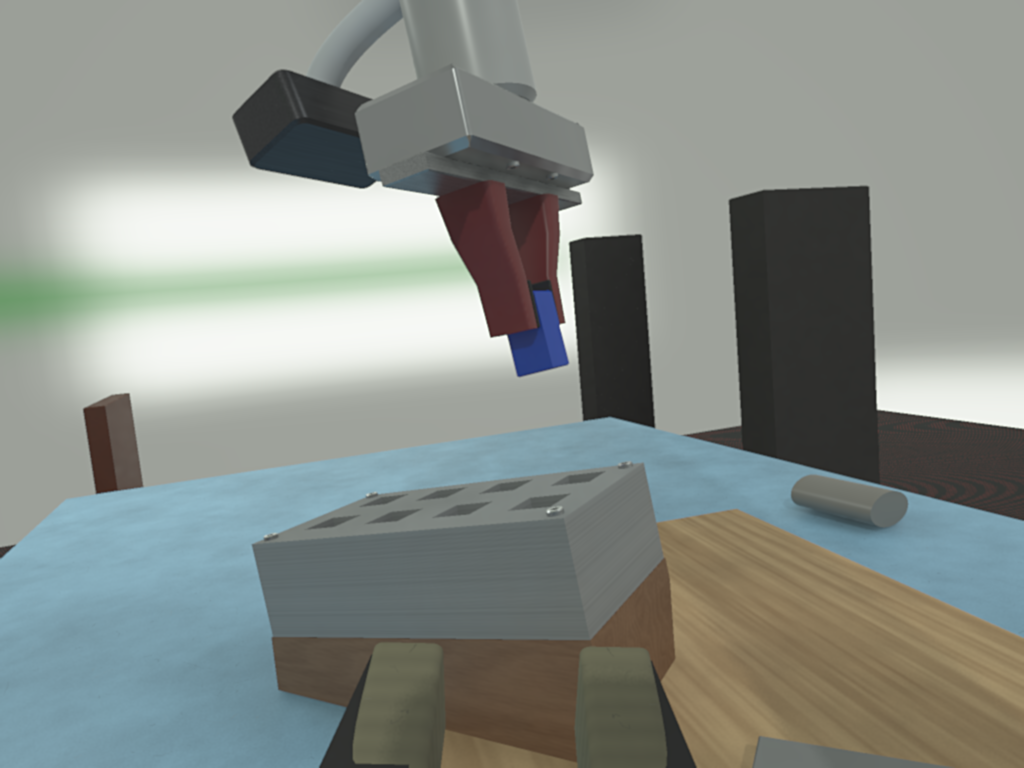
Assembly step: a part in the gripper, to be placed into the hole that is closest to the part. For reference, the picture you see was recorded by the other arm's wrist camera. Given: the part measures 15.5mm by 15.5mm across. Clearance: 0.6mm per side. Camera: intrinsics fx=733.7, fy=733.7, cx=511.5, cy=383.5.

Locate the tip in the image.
(543, 371)
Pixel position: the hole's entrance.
(578, 478)
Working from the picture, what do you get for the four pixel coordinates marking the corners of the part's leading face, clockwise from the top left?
(519, 377), (535, 373), (567, 365), (552, 369)
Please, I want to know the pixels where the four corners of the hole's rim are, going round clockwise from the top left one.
(549, 486), (568, 475), (606, 471), (589, 481)
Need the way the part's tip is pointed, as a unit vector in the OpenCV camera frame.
[0.25, 0.97, 0.01]
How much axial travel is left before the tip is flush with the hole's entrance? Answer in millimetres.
43 mm
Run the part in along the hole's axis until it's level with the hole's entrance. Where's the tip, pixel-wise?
(567, 480)
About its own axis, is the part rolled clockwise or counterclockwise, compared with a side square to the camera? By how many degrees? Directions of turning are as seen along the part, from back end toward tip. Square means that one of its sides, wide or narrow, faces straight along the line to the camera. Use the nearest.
26° clockwise
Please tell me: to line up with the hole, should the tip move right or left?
Right
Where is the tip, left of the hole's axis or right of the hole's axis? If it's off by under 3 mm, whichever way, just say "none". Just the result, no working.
Left
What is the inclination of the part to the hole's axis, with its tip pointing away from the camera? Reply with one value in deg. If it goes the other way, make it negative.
-2
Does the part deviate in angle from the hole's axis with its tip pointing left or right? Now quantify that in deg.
2° right
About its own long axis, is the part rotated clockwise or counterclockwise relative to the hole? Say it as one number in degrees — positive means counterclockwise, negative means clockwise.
2
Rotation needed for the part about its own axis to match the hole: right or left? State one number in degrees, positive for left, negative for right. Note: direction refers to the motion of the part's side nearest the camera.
2
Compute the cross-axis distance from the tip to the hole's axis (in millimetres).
4
